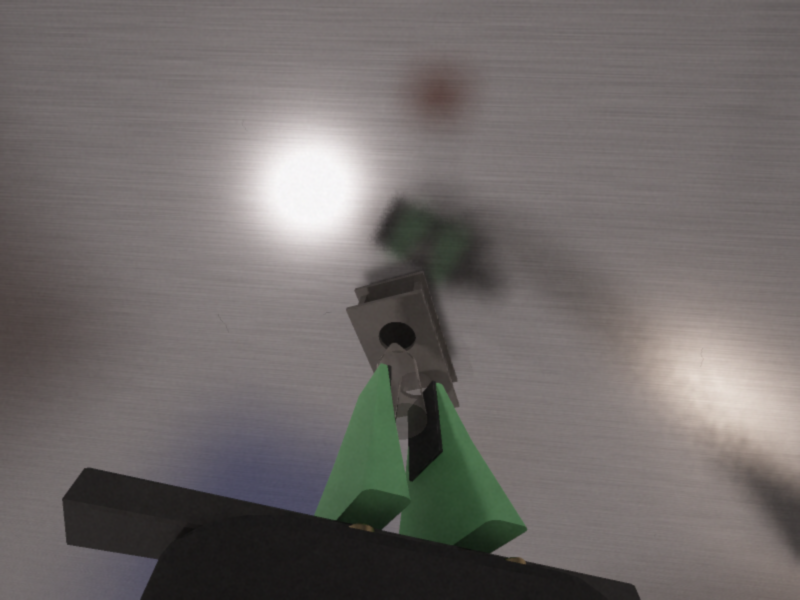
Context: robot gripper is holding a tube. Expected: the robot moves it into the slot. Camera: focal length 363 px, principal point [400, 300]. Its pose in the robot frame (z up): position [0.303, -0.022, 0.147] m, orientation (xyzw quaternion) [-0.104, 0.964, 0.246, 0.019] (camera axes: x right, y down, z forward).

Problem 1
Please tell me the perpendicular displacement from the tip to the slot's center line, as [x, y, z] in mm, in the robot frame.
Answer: [-0.6, 1.0, 0.0]
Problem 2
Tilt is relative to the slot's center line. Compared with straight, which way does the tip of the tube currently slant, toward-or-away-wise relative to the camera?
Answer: Away from the camera
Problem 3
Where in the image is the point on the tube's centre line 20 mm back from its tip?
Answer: [398, 378]
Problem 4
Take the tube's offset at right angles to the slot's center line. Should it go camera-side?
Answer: No.
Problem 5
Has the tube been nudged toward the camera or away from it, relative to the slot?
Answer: Toward it
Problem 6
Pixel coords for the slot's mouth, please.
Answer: [397, 337]
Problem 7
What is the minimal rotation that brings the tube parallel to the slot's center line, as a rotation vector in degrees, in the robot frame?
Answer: [-3, 9, 0]
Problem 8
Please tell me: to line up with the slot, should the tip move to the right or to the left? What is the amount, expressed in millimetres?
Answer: 1 mm right
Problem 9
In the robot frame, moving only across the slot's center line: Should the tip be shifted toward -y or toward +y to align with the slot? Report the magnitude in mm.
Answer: 1 mm +y
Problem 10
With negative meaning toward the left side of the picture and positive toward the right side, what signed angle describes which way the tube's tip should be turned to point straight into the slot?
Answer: +9.4°
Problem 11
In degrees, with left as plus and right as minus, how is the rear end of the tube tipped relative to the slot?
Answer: -9.4°
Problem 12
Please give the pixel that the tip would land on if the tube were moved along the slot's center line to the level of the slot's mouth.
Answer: [396, 335]
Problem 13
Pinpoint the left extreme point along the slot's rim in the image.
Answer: [378, 334]
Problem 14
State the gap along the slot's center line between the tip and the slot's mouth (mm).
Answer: 8
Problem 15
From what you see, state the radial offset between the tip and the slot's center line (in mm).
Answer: 1
